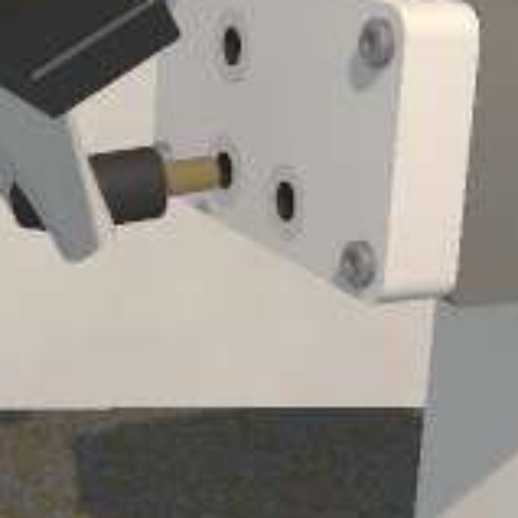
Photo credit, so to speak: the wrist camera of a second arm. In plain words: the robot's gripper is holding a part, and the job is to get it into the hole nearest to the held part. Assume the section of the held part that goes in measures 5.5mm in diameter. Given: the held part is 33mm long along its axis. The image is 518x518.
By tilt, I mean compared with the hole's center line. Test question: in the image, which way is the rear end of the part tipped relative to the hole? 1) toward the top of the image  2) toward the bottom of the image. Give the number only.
2
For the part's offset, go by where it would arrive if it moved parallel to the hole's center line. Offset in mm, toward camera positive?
2.7 mm
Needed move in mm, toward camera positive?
-2.7 mm
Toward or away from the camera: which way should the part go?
Away from the camera
